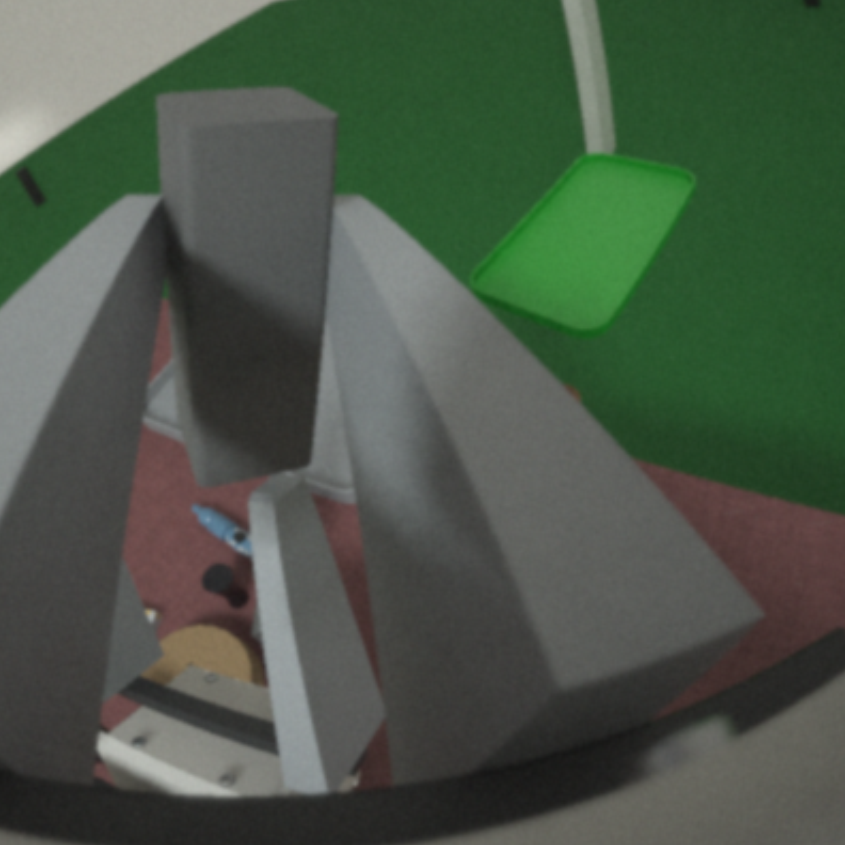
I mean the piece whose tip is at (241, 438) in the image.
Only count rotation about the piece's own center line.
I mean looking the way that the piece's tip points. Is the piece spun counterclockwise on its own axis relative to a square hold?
yes
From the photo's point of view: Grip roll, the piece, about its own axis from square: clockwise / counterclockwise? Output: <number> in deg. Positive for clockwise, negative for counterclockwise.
-16
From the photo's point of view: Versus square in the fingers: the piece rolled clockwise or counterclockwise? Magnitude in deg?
16° counterclockwise
